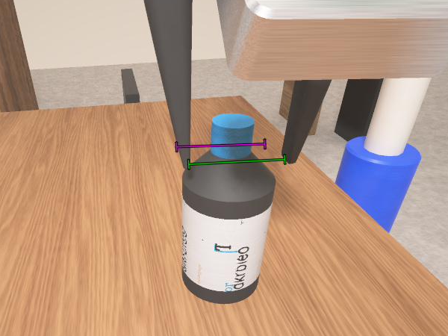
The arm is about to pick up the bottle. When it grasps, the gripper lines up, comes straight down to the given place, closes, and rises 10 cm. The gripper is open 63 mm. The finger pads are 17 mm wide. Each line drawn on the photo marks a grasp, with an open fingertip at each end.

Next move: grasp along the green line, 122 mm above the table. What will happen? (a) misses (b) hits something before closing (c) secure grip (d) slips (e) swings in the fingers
d
